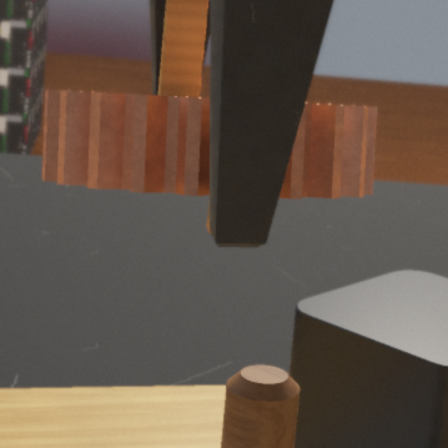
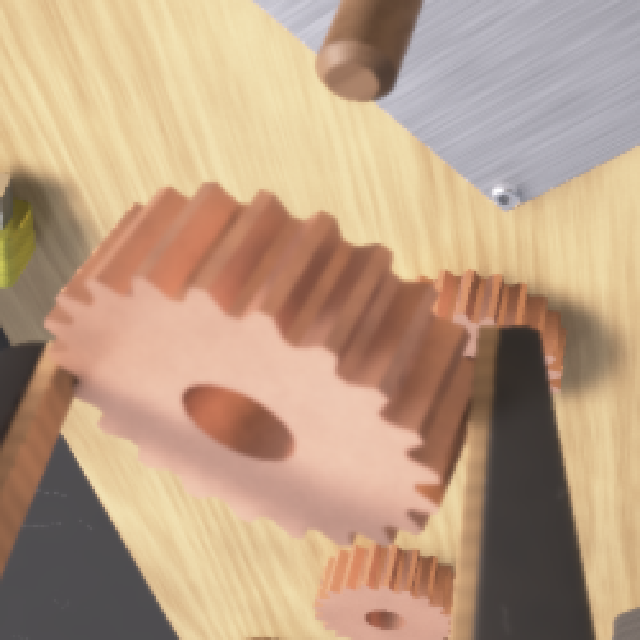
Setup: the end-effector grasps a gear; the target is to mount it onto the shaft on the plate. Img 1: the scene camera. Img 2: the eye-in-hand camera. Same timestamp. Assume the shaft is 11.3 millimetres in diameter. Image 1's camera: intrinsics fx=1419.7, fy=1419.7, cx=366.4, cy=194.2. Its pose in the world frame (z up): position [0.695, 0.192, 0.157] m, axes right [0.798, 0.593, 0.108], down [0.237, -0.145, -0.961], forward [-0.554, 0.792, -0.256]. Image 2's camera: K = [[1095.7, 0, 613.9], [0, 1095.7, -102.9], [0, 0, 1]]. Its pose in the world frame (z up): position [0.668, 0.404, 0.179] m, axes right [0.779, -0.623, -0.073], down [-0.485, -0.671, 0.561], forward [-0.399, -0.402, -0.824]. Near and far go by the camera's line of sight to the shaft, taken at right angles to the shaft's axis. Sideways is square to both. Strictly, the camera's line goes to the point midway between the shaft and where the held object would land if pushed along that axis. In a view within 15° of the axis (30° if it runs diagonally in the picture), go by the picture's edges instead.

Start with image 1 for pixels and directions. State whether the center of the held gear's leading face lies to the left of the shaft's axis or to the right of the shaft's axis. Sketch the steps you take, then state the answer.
Leading end at [208, 185], shaft at [264, 374]
Gap along the axis ≈ 29.4 mm
Pushed straight on, it lands at [193, 374]
Its miss has a component of 70.9 px to the left
Scale that way ≈ 6.65 px/mm
Offset = 70.9 / 6.65 = 10.7 mm
Answer: left

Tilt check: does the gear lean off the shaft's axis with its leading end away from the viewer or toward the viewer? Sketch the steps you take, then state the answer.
If it were straight, the gear would be seen about 75° from end-on
It's seen about 86° from end-on
Its tail end leans 86 - 75 = 11° away from the viewer, so its leading end points toward the viewer
Answer: toward

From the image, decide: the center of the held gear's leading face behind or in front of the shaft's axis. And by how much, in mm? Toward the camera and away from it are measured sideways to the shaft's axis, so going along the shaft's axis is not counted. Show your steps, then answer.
Image 1: leading end at [208, 185], shaft at [264, 374]
Image 2: leading end at [296, 324], shaft at [351, 82]
Let g be the gap along the axis, d the offset away from image 1's camera, and s the offset to the right in image 1
s ≈ -10.7 mm
In image 1 it looks 26.3 mm out along the axis: 0.92 g + 0.38 d + 0.01 s = 26.3
In image 2 it looks 4.2 mm across the axis (right is positive): -0.98 d - 0.2 s = 4.2
Solving: g = 29.6 mm, d = -2.1 mm
Answer: 2.1 mm in front

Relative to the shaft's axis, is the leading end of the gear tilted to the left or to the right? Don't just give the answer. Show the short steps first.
Leading end at [208, 185]
10 mm back along its center line: [212, 116]
If it were straight, that would be at [214, 117]
The difference has a component of 2.9 px to the left
At about 7.01 px/mm, that's 2.9 / 7.01 = 0.4 mm
Its tail end leans asin(0.4 / 10) = 2° that way, so its leading end points to the right
Answer: right
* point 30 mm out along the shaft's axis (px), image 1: [282, 184]
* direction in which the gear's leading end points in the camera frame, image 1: [-0.05, 1.00, 0.06]
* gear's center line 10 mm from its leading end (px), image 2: [251, 402]
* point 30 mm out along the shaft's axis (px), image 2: [279, 270]
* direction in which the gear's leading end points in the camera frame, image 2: [0.27, -0.54, 0.79]
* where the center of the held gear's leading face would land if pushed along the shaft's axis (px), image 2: [362, 139]

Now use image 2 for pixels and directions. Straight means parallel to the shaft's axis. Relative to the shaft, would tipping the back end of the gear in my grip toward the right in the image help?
Yes

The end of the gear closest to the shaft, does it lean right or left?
It leans right.
